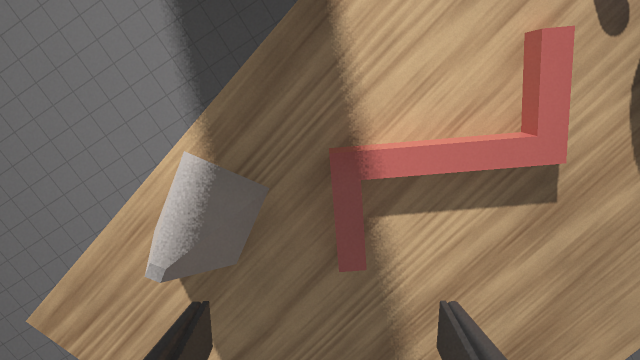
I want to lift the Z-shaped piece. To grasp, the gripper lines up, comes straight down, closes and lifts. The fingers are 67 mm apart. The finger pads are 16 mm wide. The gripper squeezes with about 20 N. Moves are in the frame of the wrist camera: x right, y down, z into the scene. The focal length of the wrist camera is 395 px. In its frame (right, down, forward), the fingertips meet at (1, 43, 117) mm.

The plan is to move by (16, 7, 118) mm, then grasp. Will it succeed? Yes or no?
Yes

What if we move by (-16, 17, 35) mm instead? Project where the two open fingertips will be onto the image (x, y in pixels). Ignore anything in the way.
(195, 334) and (369, 334)

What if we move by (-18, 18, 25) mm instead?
(181, 348) and (367, 348)
